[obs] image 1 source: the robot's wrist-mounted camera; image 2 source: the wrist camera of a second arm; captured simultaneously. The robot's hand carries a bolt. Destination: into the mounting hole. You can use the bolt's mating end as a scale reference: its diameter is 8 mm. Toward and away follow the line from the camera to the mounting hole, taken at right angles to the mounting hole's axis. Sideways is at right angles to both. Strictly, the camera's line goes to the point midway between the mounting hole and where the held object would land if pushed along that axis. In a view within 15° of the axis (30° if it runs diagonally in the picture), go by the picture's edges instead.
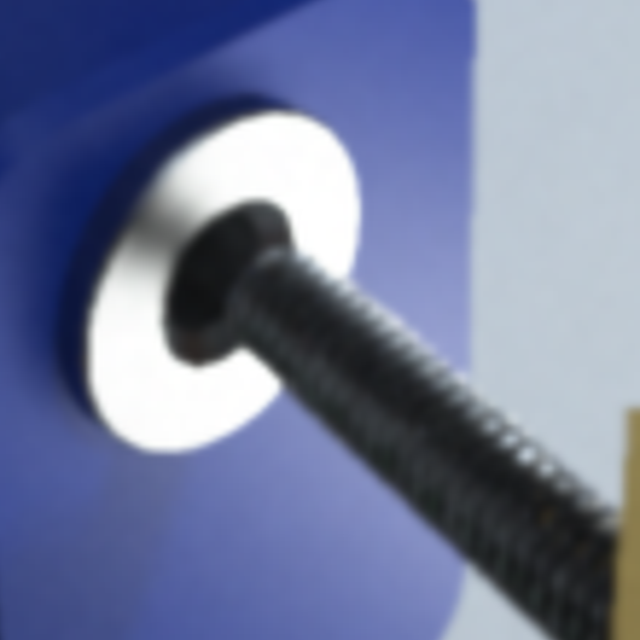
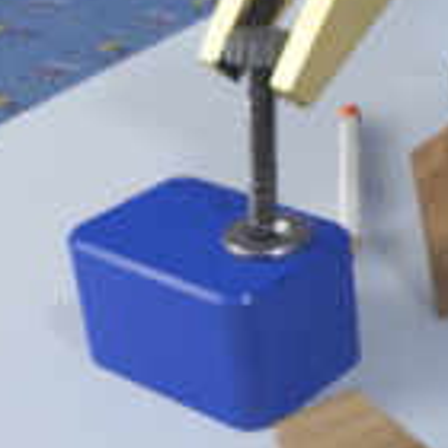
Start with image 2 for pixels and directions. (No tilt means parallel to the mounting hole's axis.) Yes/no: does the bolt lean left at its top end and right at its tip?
no
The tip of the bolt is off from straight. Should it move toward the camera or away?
away
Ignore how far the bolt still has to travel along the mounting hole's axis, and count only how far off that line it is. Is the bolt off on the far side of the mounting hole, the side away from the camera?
No
